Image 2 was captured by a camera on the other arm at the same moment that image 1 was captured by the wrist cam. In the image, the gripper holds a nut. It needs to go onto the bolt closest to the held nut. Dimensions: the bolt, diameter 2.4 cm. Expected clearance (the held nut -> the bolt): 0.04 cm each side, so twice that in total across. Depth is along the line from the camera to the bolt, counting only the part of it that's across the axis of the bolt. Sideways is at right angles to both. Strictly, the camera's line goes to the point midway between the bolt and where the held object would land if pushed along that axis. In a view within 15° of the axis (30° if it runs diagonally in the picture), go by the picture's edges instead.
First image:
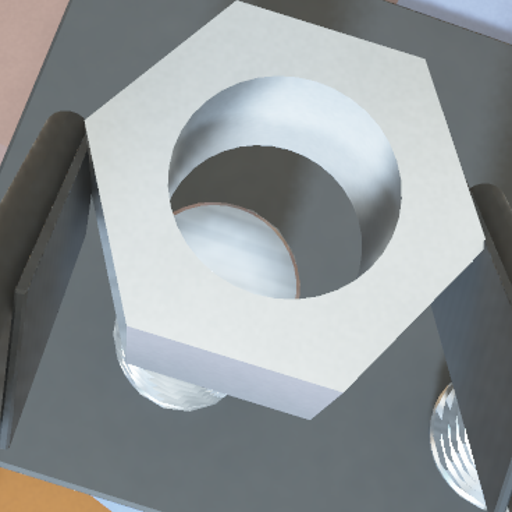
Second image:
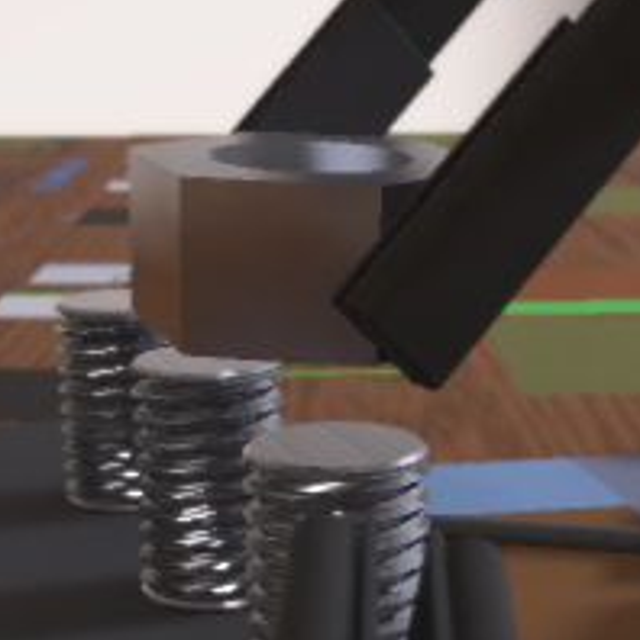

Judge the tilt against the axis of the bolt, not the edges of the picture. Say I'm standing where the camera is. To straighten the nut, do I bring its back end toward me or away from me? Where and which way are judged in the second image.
Away

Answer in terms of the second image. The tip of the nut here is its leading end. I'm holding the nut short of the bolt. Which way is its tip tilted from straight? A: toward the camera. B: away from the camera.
B

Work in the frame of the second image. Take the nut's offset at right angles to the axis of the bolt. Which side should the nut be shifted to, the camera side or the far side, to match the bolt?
The camera side, 1.7 mm.

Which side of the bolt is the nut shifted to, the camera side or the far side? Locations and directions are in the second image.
The far side, 1.7 mm.

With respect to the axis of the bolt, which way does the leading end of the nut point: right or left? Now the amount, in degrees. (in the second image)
2° left

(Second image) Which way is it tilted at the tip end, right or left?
left
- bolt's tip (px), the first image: (217, 282)
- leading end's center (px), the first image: (262, 239)
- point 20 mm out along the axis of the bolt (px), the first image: (242, 239)
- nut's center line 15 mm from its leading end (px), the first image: (279, 199)
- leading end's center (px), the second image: (306, 322)
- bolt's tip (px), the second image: (335, 443)
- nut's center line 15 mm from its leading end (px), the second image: (309, 201)
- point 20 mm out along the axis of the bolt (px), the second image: (334, 285)
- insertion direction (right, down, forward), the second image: [0.00, 0.96, 0.30]
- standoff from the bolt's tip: 15.1 mm
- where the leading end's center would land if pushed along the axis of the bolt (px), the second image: (308, 440)
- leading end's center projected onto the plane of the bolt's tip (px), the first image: (242, 270)
